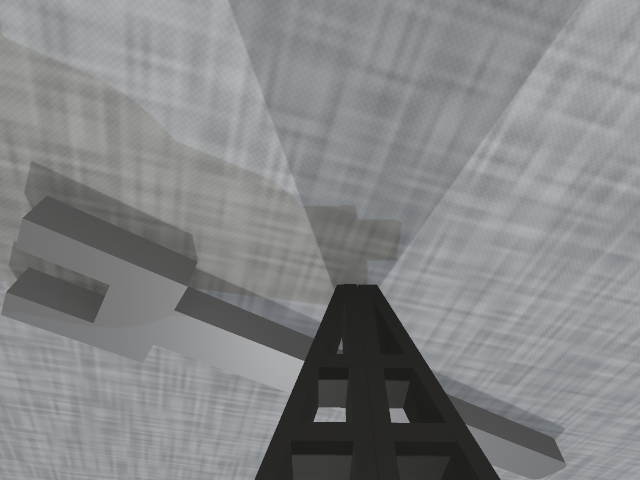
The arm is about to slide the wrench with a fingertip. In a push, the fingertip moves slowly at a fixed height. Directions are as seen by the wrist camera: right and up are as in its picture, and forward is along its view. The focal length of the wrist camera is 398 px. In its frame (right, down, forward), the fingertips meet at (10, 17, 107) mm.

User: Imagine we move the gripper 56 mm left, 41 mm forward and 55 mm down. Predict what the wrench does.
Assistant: It slides, and turns counterclockwise by about 35° (seen from above).

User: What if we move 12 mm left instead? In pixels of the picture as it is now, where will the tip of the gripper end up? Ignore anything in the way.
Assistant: (310, 303)

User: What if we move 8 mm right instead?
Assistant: (384, 303)

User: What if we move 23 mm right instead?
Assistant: (441, 303)
